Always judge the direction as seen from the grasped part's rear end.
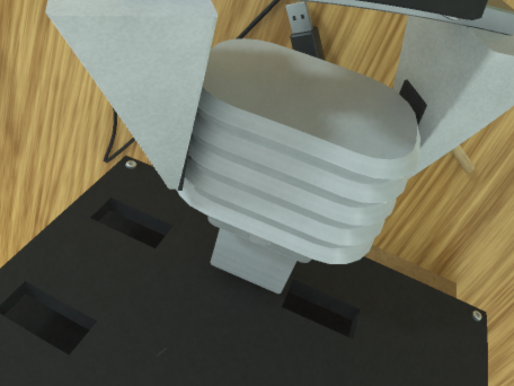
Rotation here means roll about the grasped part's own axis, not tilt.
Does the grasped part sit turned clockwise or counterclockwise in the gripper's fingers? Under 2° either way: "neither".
Clockwise
